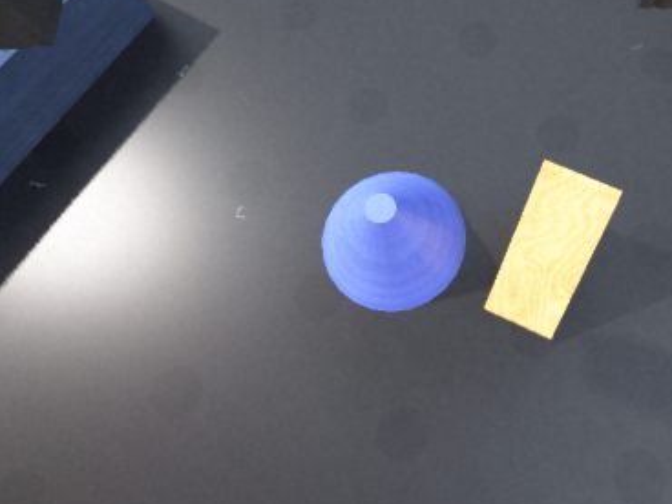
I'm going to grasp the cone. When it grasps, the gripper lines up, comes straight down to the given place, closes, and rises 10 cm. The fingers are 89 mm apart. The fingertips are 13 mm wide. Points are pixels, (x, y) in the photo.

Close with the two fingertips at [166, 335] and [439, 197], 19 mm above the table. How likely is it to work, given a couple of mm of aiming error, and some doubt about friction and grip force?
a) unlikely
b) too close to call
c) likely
b
